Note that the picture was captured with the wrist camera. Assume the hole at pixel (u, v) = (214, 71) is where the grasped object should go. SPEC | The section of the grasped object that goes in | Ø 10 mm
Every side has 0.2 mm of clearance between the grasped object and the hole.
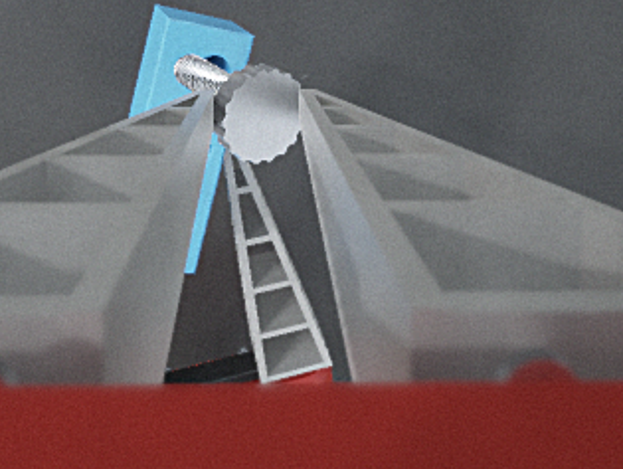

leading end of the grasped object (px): (188, 69)
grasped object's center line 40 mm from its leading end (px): (254, 109)
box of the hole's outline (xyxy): [199, 55, 230, 87]
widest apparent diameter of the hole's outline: 33 px
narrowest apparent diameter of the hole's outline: 31 px
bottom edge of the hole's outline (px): (215, 87)
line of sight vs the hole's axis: 17°
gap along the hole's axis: 11.7 mm
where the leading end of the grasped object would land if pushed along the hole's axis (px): (182, 61)
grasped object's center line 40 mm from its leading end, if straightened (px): (215, 104)

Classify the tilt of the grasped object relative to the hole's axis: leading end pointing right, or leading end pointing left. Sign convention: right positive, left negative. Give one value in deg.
-15

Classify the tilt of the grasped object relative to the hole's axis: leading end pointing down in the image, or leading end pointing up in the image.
up

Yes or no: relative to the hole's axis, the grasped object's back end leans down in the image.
yes

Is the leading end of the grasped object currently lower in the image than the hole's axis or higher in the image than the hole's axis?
higher

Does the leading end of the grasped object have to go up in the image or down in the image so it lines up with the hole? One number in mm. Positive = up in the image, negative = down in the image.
-4.0
